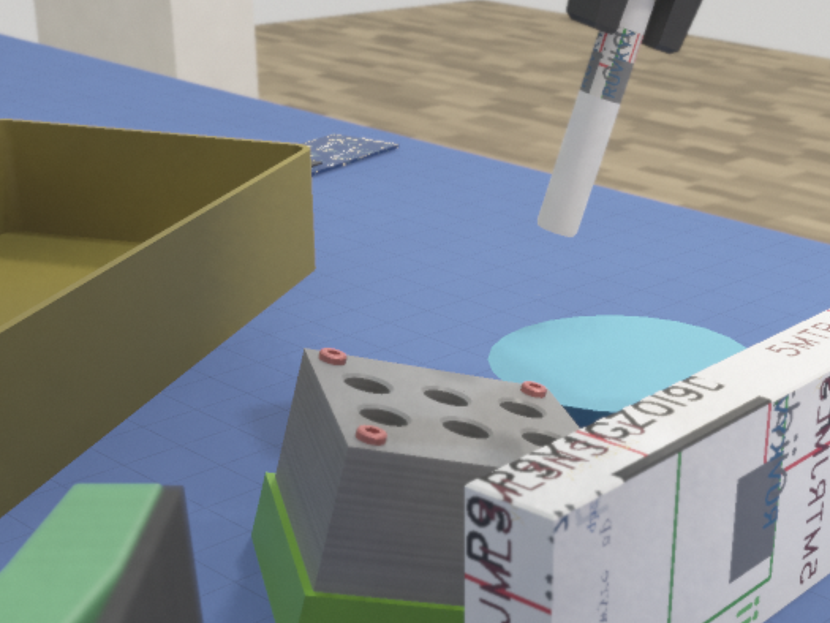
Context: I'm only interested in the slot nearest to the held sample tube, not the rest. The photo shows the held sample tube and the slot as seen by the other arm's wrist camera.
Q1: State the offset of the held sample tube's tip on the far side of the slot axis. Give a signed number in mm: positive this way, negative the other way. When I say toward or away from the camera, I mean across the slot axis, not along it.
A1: 5
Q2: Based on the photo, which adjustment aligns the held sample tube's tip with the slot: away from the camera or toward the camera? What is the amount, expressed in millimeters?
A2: Toward, 5 mm
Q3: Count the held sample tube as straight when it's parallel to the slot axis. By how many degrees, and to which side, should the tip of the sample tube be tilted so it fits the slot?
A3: 3° to the right
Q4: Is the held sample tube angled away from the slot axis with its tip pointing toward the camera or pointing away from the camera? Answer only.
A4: Toward
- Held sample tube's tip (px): (555, 230)
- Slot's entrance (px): (522, 407)
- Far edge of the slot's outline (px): (523, 401)
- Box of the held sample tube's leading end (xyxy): [537, 223, 573, 237]
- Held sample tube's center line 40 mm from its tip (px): (614, 54)
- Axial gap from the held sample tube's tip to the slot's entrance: 40 mm
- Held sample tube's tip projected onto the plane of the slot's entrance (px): (509, 397)
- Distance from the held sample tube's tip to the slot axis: 6 mm
